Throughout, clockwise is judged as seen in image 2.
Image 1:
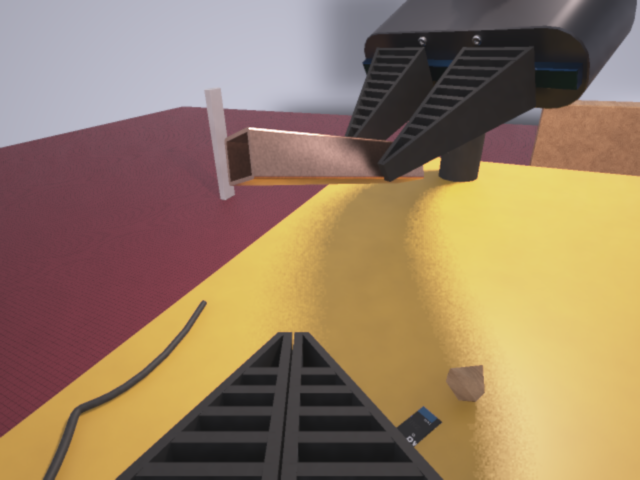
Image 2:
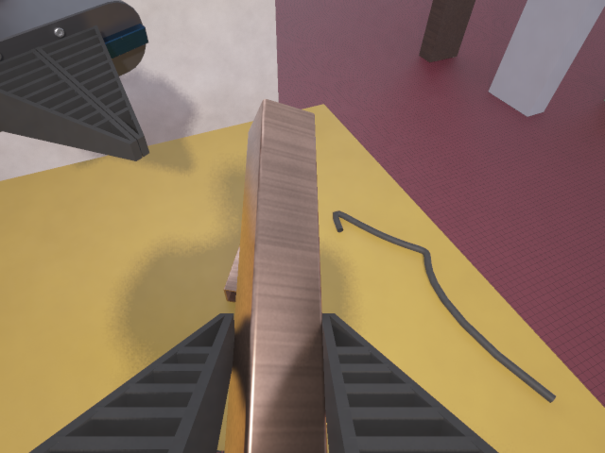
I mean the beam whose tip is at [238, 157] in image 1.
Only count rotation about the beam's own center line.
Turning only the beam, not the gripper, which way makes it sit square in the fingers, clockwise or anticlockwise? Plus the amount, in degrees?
anticlockwise, 22 degrees
